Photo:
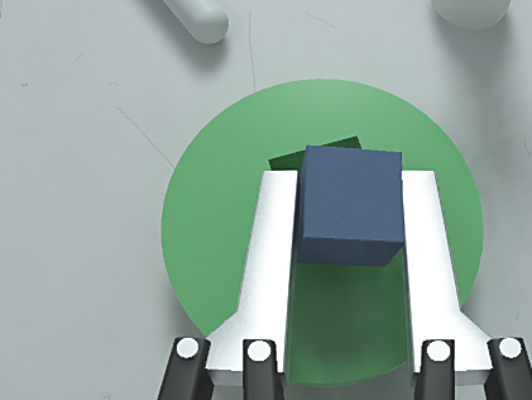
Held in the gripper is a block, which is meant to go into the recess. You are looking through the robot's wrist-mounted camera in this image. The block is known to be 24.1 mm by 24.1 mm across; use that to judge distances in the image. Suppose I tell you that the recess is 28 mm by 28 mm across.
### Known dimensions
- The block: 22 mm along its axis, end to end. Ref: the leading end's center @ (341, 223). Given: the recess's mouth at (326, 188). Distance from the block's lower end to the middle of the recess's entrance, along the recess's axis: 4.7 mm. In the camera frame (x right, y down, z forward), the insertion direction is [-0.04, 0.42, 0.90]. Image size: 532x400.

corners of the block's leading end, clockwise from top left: (298, 179), (382, 185), (384, 267), (296, 263)
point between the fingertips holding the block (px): (348, 182)
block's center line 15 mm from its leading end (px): (350, 203)
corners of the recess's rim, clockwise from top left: (268, 159), (357, 135), (387, 218), (293, 245)
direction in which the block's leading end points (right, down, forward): [-0.16, 0.41, 0.90]
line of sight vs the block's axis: 21°
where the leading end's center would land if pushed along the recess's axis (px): (340, 228)
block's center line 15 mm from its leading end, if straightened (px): (342, 202)
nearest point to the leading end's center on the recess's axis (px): (326, 182)
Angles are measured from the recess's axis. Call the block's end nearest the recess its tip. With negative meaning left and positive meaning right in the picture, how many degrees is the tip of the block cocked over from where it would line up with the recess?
-7°
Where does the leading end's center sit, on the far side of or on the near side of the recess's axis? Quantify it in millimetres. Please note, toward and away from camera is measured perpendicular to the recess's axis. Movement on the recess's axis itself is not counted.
12 mm to the near side
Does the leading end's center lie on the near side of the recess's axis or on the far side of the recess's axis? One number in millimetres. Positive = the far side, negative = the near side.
-12
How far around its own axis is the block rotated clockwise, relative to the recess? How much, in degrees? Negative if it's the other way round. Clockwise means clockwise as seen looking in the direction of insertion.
18
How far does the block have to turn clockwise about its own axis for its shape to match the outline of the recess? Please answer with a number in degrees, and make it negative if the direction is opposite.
-18
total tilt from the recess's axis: 7°
